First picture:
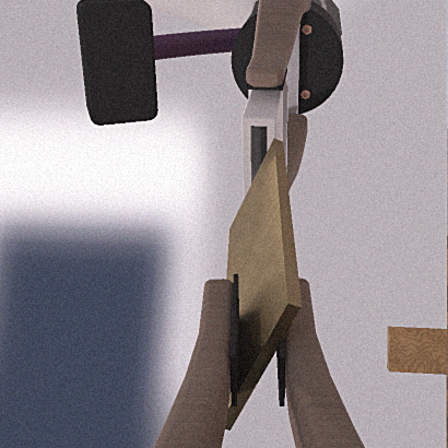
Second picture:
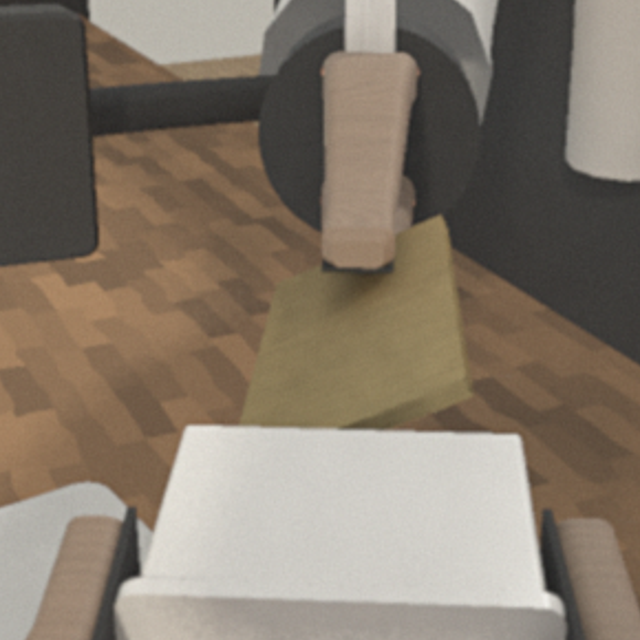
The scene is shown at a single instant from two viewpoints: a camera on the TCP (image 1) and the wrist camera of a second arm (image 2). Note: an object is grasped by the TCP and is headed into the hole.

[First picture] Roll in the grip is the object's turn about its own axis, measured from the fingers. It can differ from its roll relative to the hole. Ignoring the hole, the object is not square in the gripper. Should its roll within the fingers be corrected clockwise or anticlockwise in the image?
Anticlockwise

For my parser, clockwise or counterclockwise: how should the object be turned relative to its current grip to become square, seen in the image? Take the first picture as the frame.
counterclockwise

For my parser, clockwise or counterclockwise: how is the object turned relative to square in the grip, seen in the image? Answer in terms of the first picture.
clockwise

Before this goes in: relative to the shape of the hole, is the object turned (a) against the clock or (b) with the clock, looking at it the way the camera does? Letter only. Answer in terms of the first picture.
b

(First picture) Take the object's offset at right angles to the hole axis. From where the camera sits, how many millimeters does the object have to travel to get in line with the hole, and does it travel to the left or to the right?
0.6 mm, to the right

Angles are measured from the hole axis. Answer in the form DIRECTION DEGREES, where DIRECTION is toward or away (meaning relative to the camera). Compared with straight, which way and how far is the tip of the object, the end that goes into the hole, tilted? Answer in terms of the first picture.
away 2

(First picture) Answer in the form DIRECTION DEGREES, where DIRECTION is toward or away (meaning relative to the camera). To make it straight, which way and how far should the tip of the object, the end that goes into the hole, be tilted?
toward 2

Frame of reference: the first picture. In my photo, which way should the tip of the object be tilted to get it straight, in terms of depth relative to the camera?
Toward the camera

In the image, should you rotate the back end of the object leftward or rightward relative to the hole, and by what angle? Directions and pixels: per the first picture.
Leftward, 6°

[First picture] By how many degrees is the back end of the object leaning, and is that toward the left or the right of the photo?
6°, toward the right.

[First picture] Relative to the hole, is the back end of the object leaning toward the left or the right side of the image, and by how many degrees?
Toward the right side, 6 degrees
